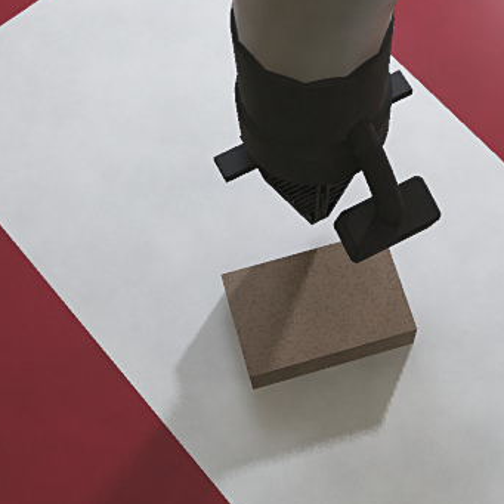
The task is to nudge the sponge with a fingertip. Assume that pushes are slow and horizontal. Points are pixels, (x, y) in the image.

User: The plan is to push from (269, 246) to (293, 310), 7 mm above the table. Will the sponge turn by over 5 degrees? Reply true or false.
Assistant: true
